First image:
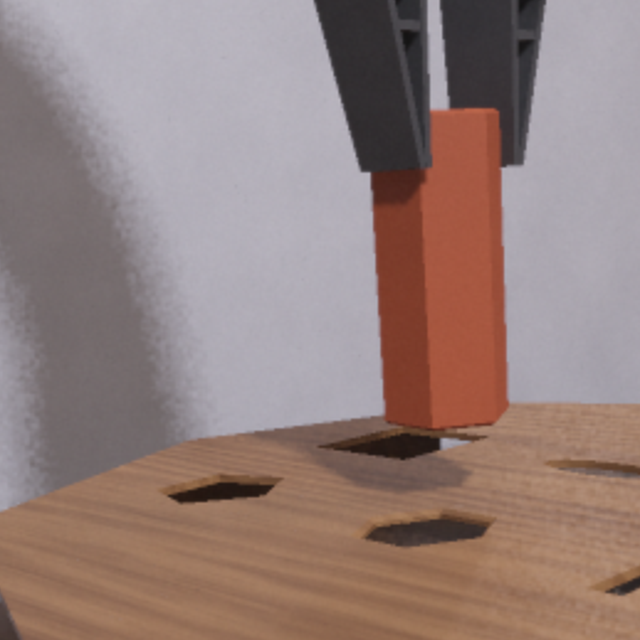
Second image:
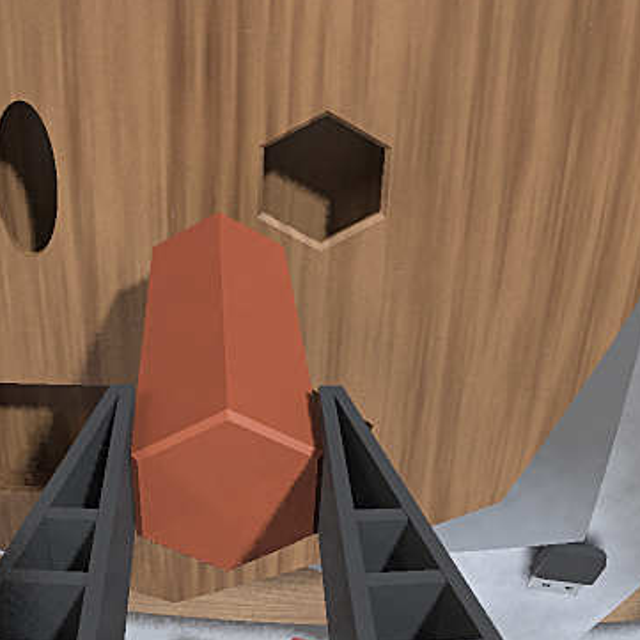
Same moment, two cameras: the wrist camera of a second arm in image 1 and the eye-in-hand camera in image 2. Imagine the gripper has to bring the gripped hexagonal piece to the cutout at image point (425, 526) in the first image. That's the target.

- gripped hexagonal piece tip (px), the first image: x=447, y=417
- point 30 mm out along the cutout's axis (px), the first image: x=415, y=364
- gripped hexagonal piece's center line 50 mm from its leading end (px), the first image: x=435, y=155
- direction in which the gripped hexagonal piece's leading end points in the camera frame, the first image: [0.04, 0.96, 0.28]
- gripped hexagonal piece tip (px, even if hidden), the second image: x=218, y=278
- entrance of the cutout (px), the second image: x=323, y=182
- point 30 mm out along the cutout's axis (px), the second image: x=343, y=257
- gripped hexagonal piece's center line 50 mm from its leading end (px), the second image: x=225, y=458
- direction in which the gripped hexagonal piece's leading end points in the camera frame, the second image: [-0.06, -0.36, 0.93]
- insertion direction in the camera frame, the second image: [-0.04, -0.39, 0.92]
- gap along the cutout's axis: 16.2 mm
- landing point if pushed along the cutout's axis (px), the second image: x=218, y=237
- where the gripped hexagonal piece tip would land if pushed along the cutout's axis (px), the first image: x=452, y=497
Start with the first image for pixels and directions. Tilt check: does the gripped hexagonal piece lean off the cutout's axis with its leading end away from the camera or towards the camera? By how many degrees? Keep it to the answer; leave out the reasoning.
away, 2°
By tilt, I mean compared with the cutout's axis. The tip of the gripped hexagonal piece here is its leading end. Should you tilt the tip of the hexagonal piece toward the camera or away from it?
toward
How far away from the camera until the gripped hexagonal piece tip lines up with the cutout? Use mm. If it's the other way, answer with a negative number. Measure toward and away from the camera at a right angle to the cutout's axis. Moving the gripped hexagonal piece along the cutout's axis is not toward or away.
-21.6
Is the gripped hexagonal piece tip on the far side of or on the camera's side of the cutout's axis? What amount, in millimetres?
far side, 21.6 mm
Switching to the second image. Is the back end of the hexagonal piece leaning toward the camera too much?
Yes
